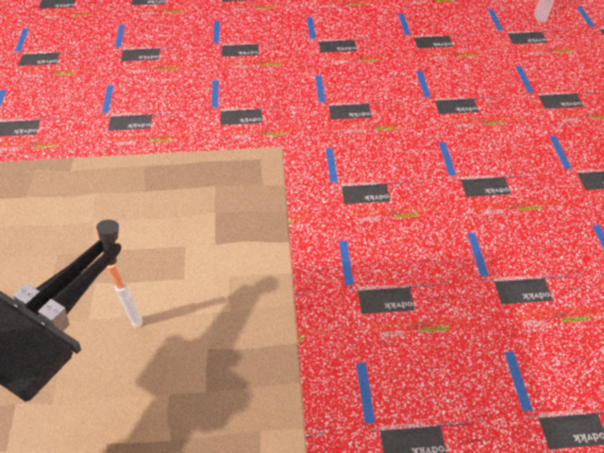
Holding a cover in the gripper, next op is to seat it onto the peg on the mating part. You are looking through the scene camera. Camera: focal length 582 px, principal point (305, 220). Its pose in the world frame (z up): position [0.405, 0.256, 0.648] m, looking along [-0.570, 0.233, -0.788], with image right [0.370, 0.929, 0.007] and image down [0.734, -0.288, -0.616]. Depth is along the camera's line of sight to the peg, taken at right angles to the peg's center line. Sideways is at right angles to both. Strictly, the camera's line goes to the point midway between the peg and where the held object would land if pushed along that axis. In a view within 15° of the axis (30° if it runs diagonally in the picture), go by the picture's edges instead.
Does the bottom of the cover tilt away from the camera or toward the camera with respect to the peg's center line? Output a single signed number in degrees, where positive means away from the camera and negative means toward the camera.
-4.7
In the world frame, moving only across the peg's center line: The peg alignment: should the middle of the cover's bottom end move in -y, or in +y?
-y
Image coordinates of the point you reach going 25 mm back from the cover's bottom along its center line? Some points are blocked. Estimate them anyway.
(109, 245)
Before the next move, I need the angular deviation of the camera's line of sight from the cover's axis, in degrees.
44.3°
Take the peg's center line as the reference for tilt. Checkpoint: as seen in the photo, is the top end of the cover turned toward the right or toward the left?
right
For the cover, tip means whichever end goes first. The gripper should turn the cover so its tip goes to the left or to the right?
So the tip goes to the right.
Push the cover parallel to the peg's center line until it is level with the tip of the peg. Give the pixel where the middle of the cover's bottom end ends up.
(112, 266)
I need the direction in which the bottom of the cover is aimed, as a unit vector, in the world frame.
[0.11, -0.21, -0.97]
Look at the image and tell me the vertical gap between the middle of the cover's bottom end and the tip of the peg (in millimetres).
9.5 mm
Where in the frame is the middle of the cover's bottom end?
(110, 261)
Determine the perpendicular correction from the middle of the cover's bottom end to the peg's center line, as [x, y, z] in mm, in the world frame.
[-2.9, -1.7, 0.0]
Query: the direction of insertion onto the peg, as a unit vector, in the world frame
[0.00, 0.00, -1.00]
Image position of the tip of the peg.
(110, 264)
